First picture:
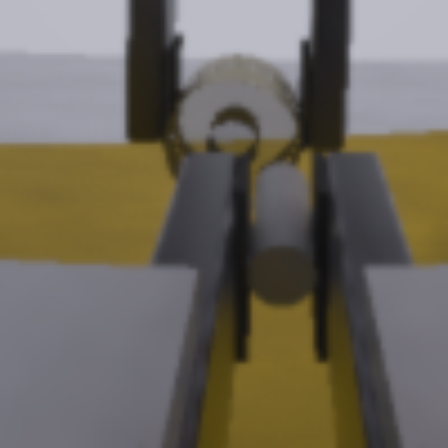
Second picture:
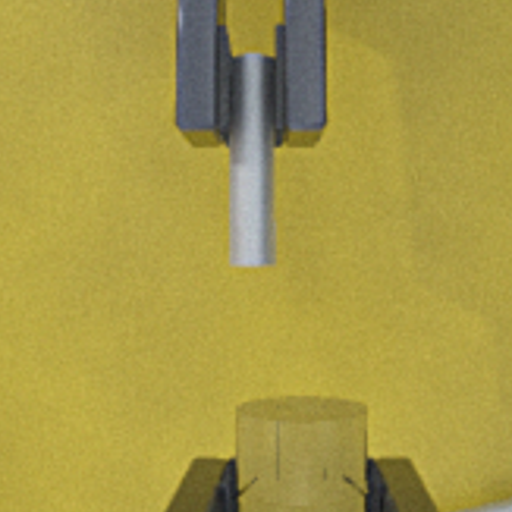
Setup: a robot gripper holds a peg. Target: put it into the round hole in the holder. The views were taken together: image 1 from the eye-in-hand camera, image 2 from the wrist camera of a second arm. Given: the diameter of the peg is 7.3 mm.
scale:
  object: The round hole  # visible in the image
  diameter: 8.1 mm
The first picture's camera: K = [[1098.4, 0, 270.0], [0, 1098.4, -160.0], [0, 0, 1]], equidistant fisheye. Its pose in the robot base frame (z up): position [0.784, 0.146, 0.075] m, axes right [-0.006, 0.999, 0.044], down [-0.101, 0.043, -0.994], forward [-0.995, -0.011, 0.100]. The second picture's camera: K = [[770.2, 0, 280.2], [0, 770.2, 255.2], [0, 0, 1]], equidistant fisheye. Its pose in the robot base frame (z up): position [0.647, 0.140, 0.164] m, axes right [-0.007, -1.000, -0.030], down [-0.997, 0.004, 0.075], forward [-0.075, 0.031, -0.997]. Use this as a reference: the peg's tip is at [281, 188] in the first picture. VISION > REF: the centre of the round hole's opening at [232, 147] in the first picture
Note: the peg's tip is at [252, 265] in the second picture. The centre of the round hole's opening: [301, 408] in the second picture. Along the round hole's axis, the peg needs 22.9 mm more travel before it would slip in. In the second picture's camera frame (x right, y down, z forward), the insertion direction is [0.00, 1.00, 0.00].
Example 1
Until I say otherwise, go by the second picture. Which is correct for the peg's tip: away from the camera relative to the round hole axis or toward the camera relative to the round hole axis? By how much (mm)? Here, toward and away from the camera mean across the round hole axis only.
toward, 0.1 mm
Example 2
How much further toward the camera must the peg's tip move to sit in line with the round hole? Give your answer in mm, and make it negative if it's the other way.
-0.1
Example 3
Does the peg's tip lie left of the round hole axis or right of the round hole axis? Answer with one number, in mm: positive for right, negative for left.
-7.7
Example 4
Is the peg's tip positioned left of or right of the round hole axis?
left
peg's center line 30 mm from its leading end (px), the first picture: [281, 266]
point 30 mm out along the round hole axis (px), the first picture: [222, 204]
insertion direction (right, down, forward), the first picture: [0.01, 0.03, 1.00]
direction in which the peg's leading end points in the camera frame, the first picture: [0.01, 0.03, 1.00]
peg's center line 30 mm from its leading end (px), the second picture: [252, 78]
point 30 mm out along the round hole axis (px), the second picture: [301, 220]
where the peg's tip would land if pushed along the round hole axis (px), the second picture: [253, 408]
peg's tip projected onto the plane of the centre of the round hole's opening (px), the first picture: [281, 146]
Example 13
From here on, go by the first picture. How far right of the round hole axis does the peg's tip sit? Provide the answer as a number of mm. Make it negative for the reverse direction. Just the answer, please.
7.7
